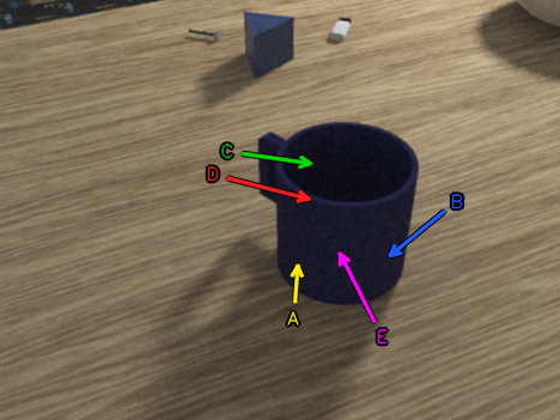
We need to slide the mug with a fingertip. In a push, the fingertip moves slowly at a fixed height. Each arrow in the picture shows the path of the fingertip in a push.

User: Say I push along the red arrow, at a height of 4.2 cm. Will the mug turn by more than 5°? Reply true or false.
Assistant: false
